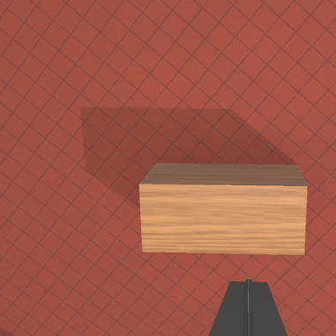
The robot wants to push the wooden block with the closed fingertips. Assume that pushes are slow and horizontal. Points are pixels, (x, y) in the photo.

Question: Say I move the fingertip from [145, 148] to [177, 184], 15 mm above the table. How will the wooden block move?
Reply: It slides, and turns counterclockwise by about 15° (seen from above).
